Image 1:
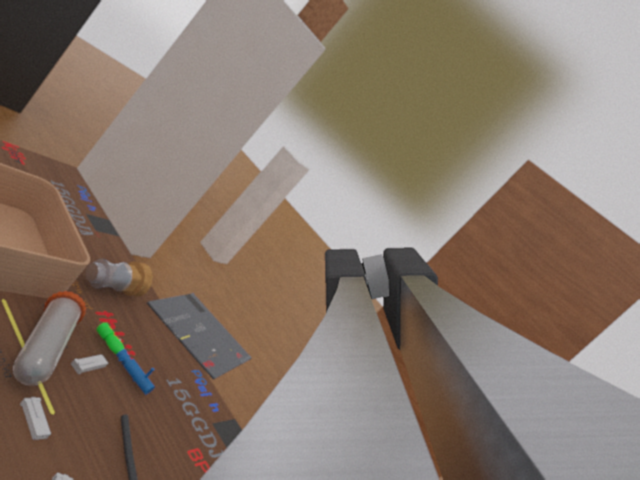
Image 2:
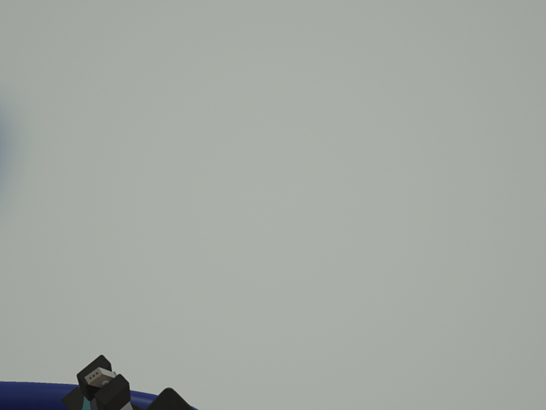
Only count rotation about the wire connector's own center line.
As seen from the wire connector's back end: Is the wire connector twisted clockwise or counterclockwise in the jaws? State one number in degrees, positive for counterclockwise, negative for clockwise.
11.1

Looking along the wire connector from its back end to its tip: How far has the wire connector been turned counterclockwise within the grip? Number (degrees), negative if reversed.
11.1

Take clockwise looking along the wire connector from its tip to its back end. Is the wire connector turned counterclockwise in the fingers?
No

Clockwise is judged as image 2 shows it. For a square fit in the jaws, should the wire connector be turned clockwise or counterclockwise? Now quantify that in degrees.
Counterclockwise, 11.1°
